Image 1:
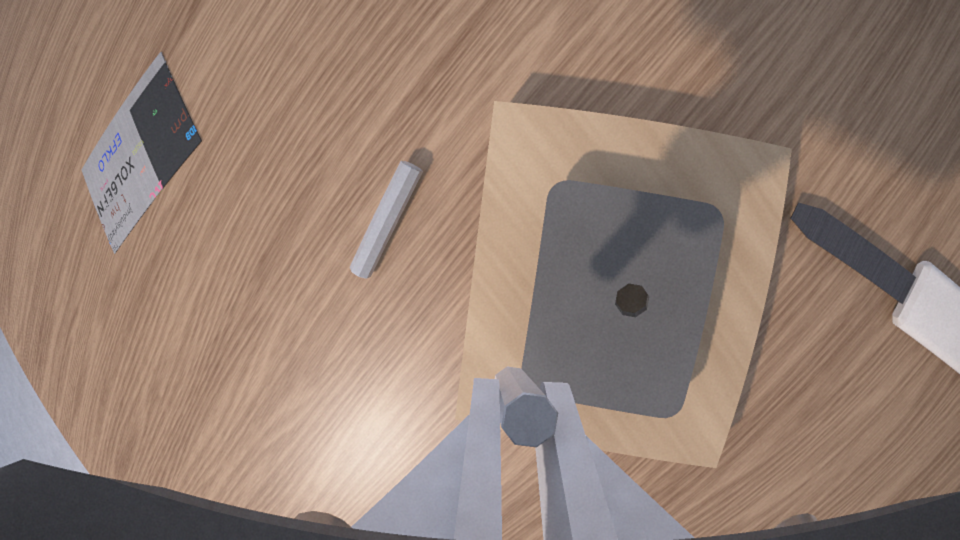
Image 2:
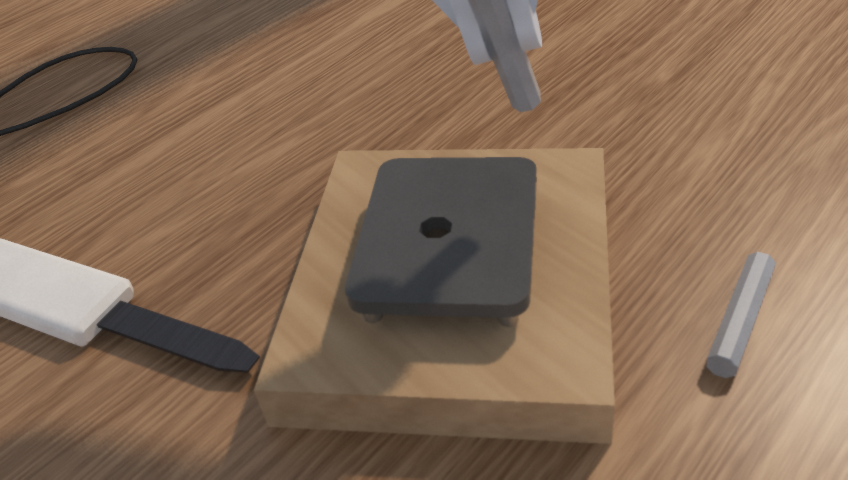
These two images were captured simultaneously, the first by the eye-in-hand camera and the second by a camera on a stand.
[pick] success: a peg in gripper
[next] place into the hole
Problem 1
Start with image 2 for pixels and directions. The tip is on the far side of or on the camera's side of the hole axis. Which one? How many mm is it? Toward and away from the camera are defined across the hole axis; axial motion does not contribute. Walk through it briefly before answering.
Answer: Image 2: tip at (526, 100), hole at (435, 227)
Image 1: tip at (511, 384), hole at (632, 300)
Let g be the gap along the axis, d the offset away from image 2's camera, and s the offset to the right in image 2
s ≈ 25.8 mm
In image 2 it looks 28.5 mm out along the axis: 0.76 g + 0.65 d - 0.05 s = 28.5
In image 1 it looks 12.3 mm out along the axis: 0.23 g + 0.94 d - 0.25 s = 12.3
Solving: g = 28.0 mm, d = 13.1 mm
=> 13.1 mm to the far side

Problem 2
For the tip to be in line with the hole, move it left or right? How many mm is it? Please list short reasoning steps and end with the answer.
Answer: Tip at (526, 100), hole at (435, 227)
Gap along the axis ≈ 28.1 mm
Pushed straight in, it lands at (529, 188)
Its miss has a component of 96.5 px right
Scale that way ≈ 3.74 px/mm
Offset = 96.5 / 3.74 = 25.8 mm
=> 25.8 mm left

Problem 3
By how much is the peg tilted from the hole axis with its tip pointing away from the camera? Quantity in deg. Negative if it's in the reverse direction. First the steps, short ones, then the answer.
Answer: If it were straight, the peg would be seen about 58° from end-on
It's seen about 42° from end-on
Its back end leans 58 - 42 = 16° towards the camera, so its tip points away from the camera
=> 16

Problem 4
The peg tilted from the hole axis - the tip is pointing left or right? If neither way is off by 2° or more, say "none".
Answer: Right
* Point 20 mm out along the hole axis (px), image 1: (636, 321)
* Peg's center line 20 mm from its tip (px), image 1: (518, 398)
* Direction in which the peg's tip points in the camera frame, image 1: [0.00, 0.10, 0.99]
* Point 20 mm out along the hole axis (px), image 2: (427, 166)
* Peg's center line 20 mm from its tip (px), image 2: (505, 45)
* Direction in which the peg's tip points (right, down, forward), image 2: [0.34, 0.49, 0.80]
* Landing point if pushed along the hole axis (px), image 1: (531, 344)

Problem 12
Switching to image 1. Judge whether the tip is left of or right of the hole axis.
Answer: Left
